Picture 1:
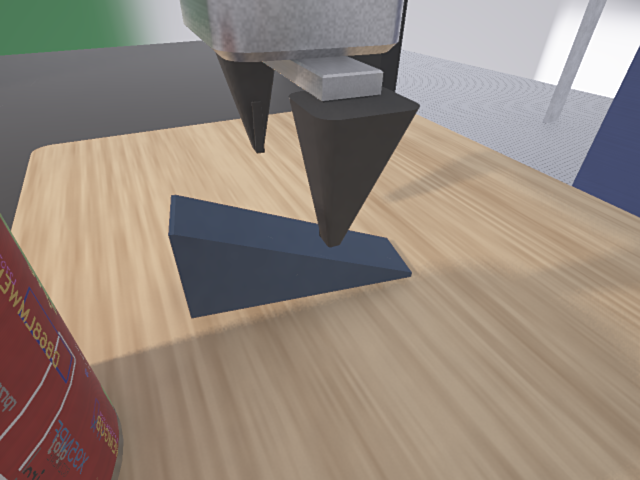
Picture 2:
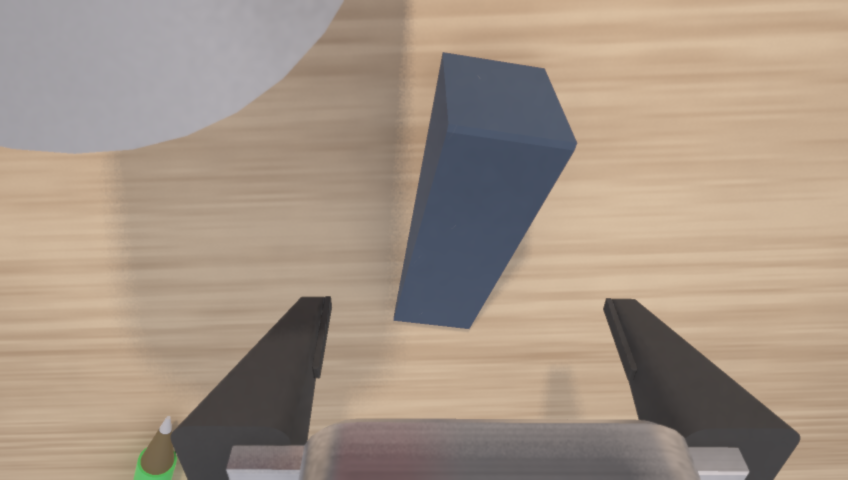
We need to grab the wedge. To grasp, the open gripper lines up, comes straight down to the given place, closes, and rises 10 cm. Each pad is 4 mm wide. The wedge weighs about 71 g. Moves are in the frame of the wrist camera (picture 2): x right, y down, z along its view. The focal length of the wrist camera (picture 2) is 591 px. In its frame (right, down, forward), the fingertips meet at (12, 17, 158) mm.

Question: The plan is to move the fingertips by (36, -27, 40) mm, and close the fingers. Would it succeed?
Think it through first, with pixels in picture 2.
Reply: Open fingertips: (457, 207) and (674, 209)
Their height above the table: 4 mm
Way in: a finger hits the wedge at (460, 245).
Answer: No
